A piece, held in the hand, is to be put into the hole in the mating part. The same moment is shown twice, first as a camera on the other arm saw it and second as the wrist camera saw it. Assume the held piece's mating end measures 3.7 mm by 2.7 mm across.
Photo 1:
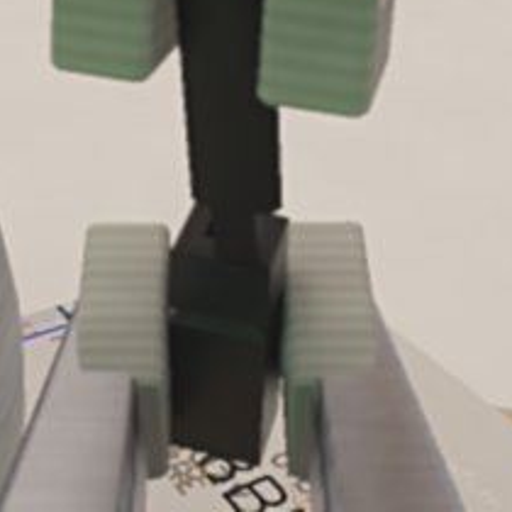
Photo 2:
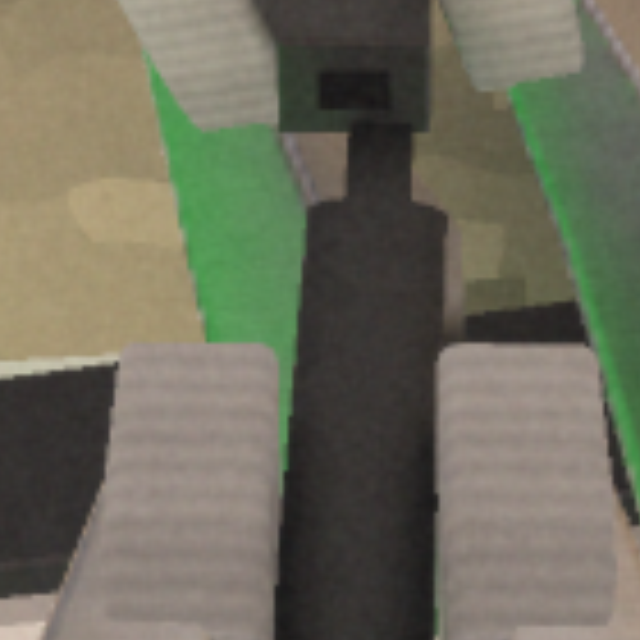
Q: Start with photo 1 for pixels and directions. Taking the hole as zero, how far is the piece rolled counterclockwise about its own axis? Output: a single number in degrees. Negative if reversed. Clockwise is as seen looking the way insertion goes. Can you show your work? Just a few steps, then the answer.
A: Across its tip, its midline runs from (218, 248) to (260, 254)
Matched to the hole, that would run from (218, 248) to (260, 254)
So it's rolled about 0°
Answer: 0

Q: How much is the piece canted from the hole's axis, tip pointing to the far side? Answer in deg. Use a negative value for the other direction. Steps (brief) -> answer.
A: Tip at (239, 251)
20 mm back along its center line: (227, 55)
If it were straight, that would be at (248, 43)
The difference has a component of 11.1 px to the near side
At about 5.85 px/mm, that's 11.1 / 5.85 = 1.9 mm
Its tail end leans asin(1.9 / 20) = 5° that way, so its tip points to the far side
Answer: 5

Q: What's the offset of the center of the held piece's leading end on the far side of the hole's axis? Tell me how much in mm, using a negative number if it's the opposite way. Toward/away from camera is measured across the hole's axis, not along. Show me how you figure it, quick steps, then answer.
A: Photo 1: tip at (239, 251), hole at (231, 229)
Photo 2: tip at (381, 135), hole at (354, 90)
Let g be the gap along the axis, d the offset away from photo 1's camera, and s the offset to the right in photo 1
s ≈ 0.8 mm
In photo 1 it looks -1.8 mm out along the axis: 0.81 g + 0.58 d = -1.8
In photo 2 it looks 2.7 mm out along the axis: 0.71 g - 0.69 d - 0.16 s = 2.7
Solving: g = 0.4 mm, d = -3.7 mm
Answer: -3.7

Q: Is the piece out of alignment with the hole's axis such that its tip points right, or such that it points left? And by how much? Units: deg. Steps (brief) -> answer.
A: Tip at (239, 251)
20 mm back along its center line: (227, 55)
If it were straight, that would be at (248, 43)
The difference has a component of 19.8 px left
At about 12.65 px/mm, that's 19.8 / 12.65 = 1.6 mm
Its tail end leans asin(1.6 / 20) = 5° that way, so its tip points right
Answer: right, 5°
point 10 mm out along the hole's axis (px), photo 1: (234, 132)
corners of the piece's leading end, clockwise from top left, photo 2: (349, 120), (413, 123), (413, 151), (349, 148)
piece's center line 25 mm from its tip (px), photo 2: (358, 528)
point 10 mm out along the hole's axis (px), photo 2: (354, 221)
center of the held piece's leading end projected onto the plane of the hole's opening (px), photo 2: (381, 131)
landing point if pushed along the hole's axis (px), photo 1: (239, 255)

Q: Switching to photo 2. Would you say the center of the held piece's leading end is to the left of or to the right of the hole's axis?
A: right

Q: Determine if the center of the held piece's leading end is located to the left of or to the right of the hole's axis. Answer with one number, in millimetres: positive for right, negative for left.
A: 1.6

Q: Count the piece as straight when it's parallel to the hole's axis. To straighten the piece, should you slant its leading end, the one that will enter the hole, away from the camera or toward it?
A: away
